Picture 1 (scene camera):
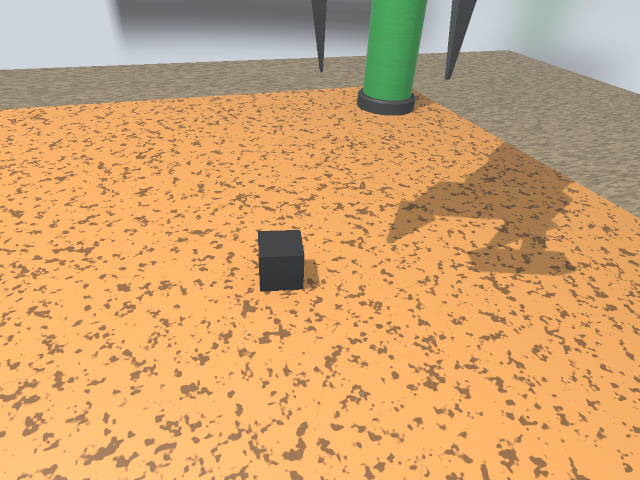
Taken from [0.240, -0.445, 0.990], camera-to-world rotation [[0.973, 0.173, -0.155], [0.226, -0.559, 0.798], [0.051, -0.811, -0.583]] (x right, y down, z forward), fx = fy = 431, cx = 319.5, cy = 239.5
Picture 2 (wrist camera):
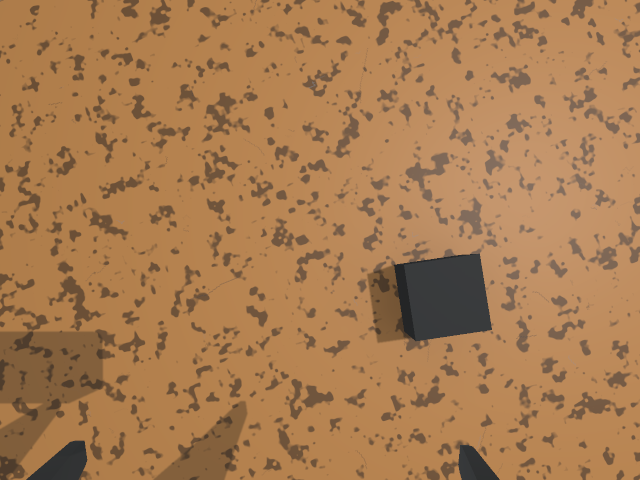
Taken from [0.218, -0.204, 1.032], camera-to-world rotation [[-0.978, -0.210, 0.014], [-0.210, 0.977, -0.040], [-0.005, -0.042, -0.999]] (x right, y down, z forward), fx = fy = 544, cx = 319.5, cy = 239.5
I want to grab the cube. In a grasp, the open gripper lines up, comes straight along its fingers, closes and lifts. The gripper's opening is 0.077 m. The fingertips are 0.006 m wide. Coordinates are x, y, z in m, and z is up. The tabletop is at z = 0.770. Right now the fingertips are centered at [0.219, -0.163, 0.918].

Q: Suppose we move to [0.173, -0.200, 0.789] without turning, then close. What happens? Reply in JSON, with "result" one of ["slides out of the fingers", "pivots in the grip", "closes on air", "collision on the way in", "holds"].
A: {"result": "holds"}

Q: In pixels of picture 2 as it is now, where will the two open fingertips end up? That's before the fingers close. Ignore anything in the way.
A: [332, 290] and [505, 292]

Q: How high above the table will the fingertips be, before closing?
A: 0.019 m

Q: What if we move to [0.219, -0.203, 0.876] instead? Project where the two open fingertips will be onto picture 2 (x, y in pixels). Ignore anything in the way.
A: [180, 261] and [450, 264]

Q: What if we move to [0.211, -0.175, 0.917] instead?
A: [139, 403] and [510, 407]

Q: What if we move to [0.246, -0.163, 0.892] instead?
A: [28, 392] and [330, 396]

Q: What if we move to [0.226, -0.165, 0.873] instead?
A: [132, 386] and [399, 389]

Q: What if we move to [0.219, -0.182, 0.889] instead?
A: [150, 339] and [446, 342]

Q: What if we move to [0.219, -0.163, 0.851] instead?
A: [174, 380] and [408, 383]

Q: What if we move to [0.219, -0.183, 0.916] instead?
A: [110, 353] and [476, 357]
